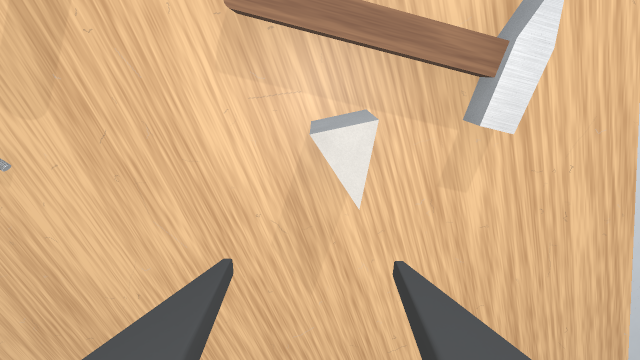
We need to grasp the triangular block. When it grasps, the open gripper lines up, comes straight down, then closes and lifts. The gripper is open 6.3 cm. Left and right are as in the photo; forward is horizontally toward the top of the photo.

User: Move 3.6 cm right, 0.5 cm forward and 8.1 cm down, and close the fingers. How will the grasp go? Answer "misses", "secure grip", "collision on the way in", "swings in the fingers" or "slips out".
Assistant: secure grip
